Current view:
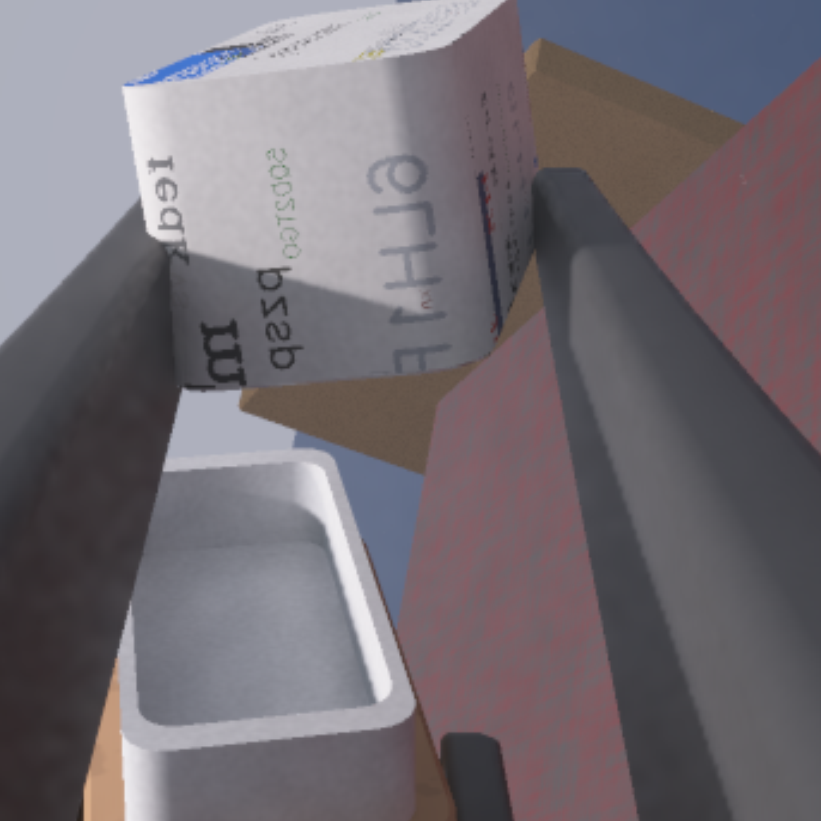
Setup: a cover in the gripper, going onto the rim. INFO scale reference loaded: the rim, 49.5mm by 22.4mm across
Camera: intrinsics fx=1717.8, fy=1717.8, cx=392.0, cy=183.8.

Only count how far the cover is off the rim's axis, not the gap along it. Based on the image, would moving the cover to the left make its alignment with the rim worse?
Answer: No
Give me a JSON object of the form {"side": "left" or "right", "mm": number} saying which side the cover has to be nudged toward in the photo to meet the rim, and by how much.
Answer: {"side": "left", "mm": 12.7}
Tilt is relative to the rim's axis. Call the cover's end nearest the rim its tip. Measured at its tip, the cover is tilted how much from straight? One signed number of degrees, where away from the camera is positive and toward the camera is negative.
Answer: -7°
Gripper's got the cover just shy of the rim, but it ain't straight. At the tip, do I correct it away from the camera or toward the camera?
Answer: Away
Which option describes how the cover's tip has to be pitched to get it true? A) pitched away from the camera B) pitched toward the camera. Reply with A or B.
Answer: A
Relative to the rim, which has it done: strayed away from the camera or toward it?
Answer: away
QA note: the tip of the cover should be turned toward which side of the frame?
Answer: Left
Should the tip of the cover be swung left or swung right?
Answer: It should be swung left.
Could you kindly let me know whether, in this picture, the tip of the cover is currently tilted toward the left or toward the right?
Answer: The tip is tilted toward the right.
